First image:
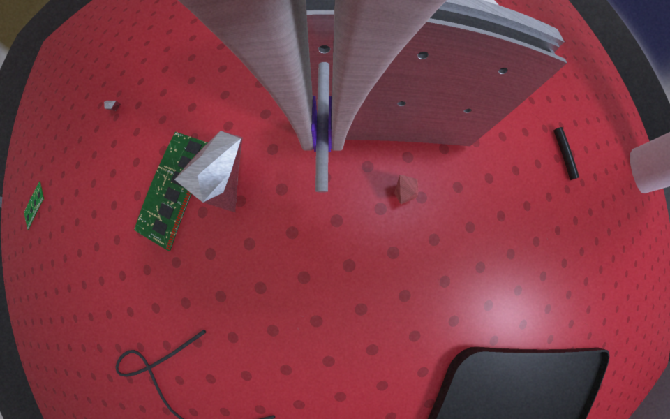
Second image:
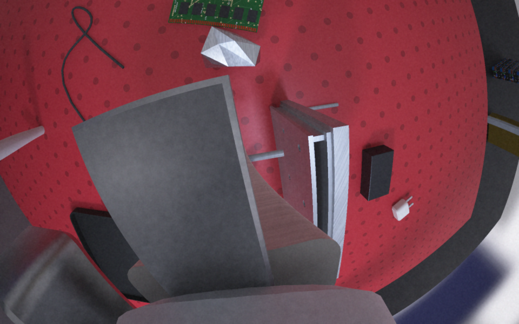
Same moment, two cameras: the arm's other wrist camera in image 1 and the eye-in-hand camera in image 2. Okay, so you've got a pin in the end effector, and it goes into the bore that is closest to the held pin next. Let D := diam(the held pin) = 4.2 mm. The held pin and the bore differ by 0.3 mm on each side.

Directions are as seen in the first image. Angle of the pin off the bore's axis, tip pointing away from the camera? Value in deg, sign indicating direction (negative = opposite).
-4.6
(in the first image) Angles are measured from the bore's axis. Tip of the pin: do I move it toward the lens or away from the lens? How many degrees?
Away from the lens, 4.6°
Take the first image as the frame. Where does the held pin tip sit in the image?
[323, 65]
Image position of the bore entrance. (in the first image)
[324, 49]
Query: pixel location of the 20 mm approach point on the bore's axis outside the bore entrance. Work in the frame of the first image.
[323, 86]
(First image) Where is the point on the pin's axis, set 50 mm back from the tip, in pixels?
[321, 190]
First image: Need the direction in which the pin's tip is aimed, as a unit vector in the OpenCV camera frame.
[0.00, -1.00, 0.08]
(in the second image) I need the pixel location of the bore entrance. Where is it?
[299, 148]
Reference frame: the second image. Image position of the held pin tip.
[283, 152]
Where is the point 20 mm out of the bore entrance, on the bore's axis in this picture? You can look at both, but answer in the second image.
[267, 154]
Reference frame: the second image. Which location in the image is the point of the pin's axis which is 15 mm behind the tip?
[258, 156]
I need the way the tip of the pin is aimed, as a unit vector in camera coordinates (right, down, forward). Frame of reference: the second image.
[0.98, -0.17, -0.03]
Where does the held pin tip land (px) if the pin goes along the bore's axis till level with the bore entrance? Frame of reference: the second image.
[300, 149]
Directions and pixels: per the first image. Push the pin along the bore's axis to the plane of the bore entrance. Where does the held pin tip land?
[324, 46]
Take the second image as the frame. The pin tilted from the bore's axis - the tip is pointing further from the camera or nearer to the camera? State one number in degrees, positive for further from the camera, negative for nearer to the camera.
-4.3
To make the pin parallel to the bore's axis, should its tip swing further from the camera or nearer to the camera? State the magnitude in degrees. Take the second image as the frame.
further, 4.3°
